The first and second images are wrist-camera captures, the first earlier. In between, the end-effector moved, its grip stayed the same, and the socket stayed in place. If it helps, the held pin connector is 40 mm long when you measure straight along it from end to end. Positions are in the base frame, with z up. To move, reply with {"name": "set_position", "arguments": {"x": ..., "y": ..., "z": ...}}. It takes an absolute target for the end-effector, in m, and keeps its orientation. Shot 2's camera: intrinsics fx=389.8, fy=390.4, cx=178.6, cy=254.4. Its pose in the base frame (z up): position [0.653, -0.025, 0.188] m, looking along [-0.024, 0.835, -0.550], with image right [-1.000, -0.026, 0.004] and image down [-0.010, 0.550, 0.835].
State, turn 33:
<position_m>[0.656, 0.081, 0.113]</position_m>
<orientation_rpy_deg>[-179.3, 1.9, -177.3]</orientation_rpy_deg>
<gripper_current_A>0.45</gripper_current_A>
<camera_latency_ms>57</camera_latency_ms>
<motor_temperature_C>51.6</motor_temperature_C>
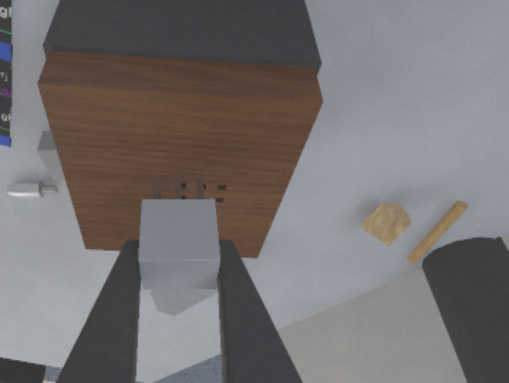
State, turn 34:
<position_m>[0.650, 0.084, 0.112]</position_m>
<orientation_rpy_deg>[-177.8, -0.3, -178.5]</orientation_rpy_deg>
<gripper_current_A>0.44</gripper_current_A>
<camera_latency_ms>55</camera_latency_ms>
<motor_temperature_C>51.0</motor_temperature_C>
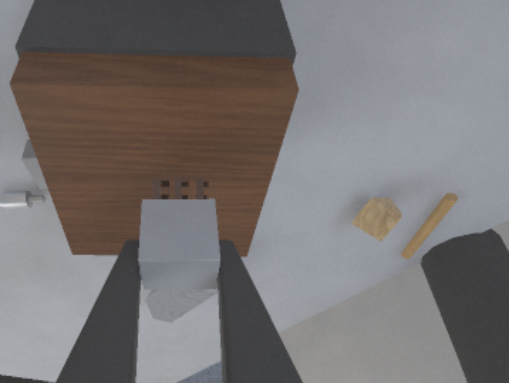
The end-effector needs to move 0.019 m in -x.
{"name": "set_position", "arguments": {"x": 0.631, "y": 0.084, "z": 0.112}}
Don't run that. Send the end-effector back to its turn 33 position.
{"name": "set_position", "arguments": {"x": 0.656, "y": 0.081, "z": 0.113}}
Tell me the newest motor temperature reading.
51.0 C
